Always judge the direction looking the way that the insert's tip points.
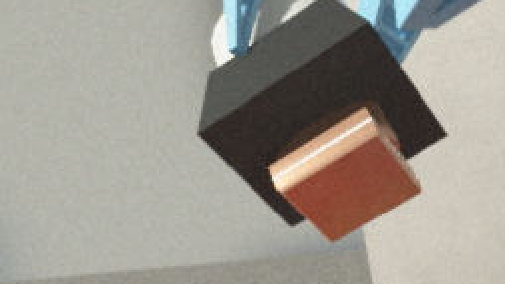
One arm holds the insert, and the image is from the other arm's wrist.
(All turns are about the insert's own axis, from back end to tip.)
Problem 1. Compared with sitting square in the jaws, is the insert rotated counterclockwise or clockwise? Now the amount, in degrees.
counterclockwise, 15°
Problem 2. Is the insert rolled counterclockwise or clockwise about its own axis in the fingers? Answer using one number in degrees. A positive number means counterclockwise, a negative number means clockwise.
+15
